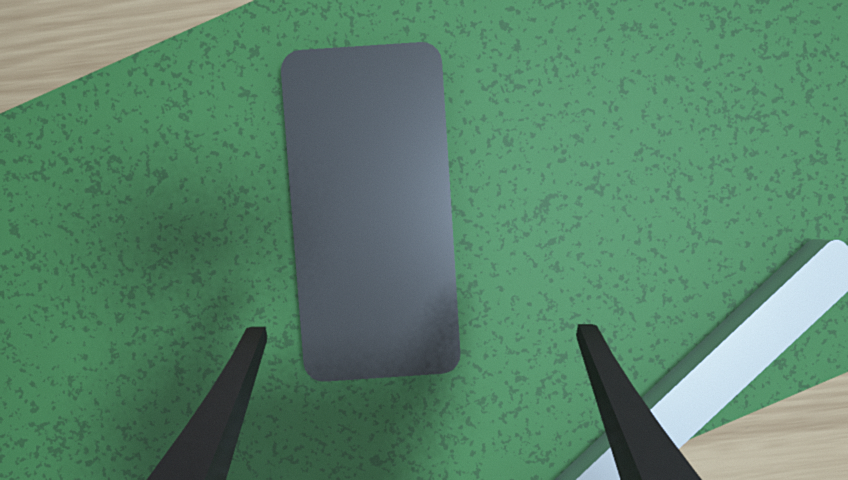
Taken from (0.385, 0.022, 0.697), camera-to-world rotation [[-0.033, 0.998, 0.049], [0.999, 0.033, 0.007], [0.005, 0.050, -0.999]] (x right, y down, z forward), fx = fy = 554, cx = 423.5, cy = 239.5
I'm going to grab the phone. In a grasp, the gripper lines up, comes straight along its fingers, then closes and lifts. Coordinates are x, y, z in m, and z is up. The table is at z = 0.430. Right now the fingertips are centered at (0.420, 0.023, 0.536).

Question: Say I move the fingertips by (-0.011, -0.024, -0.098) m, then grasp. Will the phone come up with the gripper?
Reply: Yes

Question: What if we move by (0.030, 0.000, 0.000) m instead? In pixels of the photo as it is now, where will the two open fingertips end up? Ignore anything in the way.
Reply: (264, 431) and (572, 428)

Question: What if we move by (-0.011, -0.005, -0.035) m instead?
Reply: (279, 279) and (536, 277)

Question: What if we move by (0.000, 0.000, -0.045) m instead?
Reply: (299, 305) and (542, 303)

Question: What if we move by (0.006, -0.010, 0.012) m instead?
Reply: (217, 361) and (552, 359)

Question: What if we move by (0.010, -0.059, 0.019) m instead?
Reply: (18, 377) and (370, 374)

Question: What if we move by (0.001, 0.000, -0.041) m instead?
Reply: (296, 310) and (544, 308)
